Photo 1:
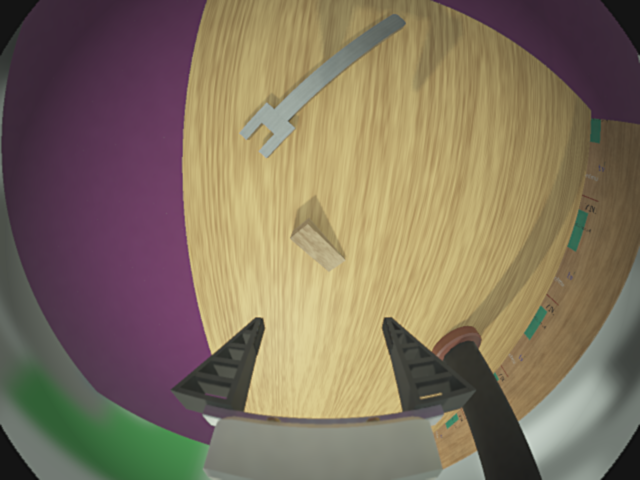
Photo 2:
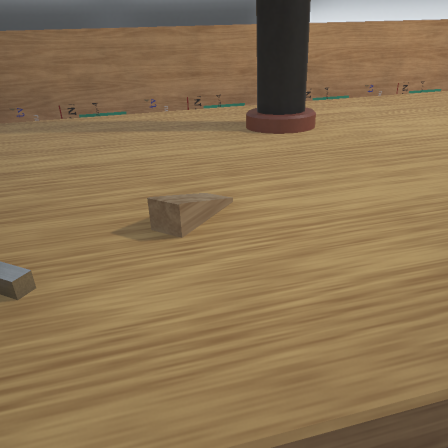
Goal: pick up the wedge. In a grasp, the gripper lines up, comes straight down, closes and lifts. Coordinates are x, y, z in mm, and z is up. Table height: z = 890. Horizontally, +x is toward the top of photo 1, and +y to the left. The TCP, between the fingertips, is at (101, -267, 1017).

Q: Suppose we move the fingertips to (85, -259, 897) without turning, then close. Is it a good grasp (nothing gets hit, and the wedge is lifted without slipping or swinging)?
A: No

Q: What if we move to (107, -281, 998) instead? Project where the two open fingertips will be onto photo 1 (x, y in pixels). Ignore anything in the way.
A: (292, 296) and (399, 294)

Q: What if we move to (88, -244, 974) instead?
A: (249, 296) and (337, 298)

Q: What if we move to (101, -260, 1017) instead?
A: (252, 322) and (370, 323)

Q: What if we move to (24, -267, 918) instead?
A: (292, 313) and (353, 313)

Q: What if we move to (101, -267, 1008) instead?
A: (267, 313) and (379, 312)

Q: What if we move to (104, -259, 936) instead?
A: (275, 256) and (353, 256)

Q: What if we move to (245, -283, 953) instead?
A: (297, 78) and (396, 82)

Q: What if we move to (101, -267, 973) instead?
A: (277, 282) and (369, 282)
